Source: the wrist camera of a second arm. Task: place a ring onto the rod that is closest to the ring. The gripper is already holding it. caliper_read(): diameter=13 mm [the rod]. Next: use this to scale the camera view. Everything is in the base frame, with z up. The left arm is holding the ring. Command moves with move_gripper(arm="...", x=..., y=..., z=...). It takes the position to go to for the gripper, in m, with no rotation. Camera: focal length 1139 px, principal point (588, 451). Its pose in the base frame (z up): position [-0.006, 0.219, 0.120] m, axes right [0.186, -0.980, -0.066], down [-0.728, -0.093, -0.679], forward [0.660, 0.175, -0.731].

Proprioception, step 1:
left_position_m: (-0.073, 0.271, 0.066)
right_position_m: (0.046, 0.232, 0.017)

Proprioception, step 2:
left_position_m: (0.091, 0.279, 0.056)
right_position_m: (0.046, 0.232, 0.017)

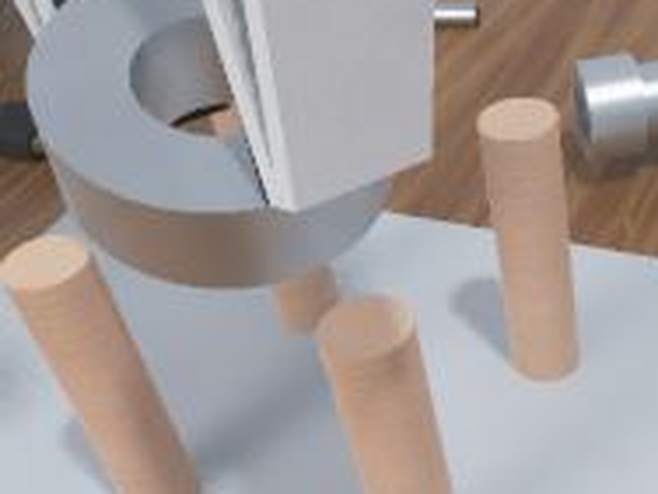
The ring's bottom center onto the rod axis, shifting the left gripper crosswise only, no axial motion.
move_gripper(arm="left", x=0.099, y=0.273, z=0.056)
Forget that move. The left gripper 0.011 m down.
move_gripper(arm="left", x=0.091, y=0.279, z=0.045)
